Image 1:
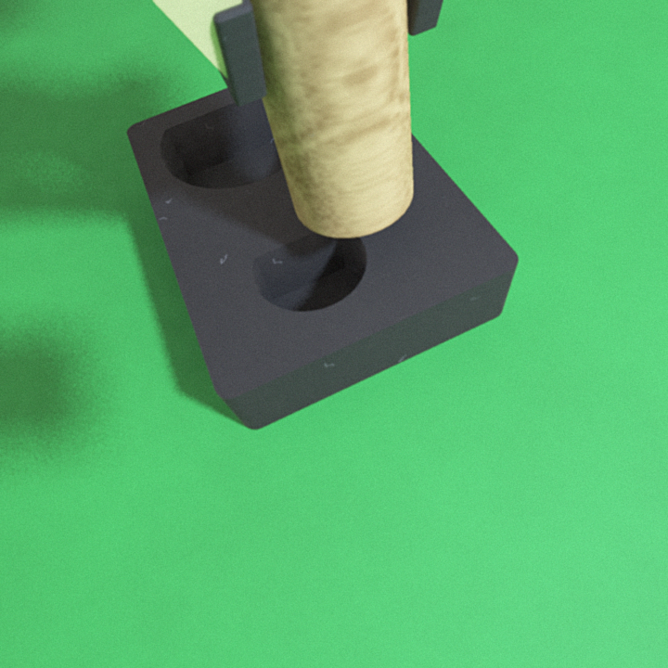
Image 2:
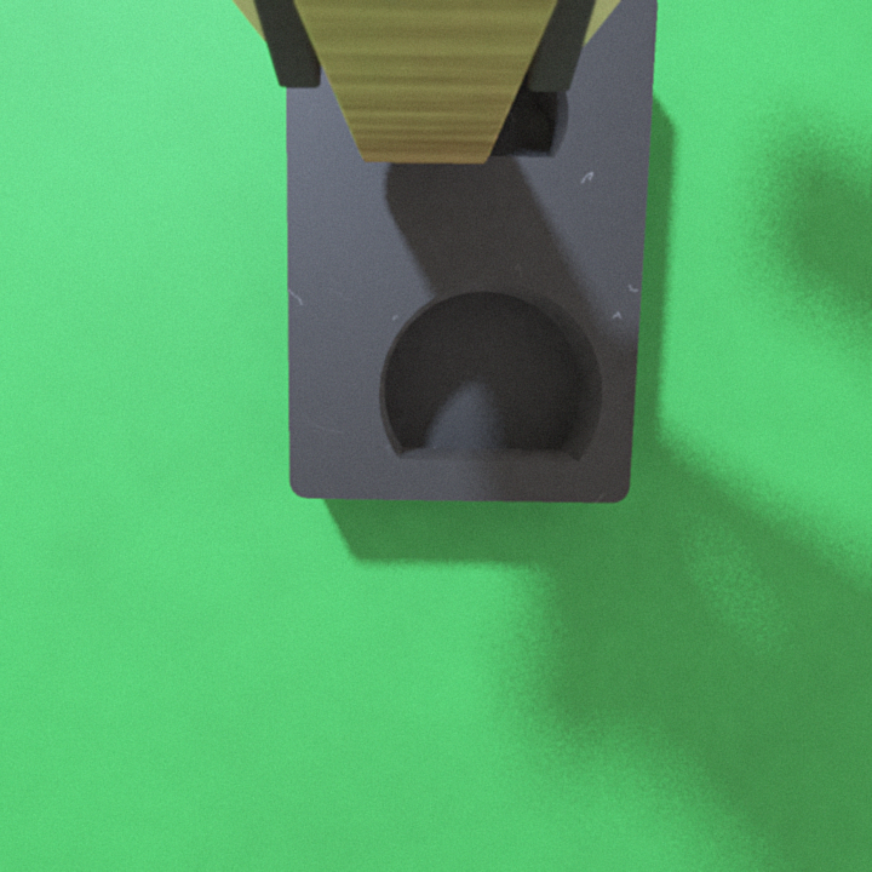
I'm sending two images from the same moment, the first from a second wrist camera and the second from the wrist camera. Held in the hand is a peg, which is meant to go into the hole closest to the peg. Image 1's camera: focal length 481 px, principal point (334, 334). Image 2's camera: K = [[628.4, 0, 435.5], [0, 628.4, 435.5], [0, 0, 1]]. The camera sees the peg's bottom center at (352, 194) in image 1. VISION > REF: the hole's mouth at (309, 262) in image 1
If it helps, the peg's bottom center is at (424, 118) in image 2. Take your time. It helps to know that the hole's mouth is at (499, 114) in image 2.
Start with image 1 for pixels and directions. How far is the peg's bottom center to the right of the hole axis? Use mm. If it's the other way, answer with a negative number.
+12.1

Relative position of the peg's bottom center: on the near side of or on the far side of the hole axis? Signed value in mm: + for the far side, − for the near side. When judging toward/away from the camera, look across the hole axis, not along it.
+7.9

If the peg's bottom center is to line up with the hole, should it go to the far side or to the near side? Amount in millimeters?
7.9 mm to the near side

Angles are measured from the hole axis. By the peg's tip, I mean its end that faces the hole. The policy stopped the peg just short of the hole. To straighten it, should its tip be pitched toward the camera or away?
Its tip should be pitched away from the camera.

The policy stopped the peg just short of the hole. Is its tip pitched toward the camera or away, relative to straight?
Its tip is pitched toward the camera.

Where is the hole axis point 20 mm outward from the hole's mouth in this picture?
(290, 195)

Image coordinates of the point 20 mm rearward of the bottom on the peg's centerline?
(337, 105)

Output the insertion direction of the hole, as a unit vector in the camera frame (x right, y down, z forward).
[0.13, 0.49, 0.86]

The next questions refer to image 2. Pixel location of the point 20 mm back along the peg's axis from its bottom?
(424, 76)

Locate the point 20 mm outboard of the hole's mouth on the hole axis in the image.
(515, 63)

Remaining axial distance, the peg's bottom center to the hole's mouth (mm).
9.3 mm

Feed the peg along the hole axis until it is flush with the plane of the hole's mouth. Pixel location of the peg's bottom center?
(424, 137)

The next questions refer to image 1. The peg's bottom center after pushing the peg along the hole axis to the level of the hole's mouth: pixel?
(356, 225)
